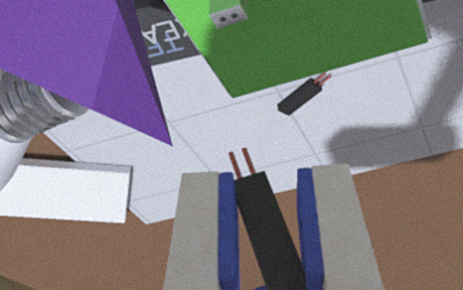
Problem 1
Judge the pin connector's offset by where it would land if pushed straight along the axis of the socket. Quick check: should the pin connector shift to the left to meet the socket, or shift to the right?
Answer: It should shift to the left.
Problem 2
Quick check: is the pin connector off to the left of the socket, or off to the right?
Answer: It's off to the right.
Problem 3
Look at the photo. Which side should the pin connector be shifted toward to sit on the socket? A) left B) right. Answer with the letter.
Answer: A
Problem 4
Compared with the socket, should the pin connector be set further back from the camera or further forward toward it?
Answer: Further forward
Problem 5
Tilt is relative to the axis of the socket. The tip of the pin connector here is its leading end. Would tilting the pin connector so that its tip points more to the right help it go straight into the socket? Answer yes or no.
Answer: yes
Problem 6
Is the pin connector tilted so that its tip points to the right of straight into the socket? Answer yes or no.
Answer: no
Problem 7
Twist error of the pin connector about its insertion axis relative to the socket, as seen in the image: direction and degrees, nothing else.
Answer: clockwise 19.4°
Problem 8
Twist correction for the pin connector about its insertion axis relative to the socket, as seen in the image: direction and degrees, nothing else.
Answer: counterclockwise 19.4°
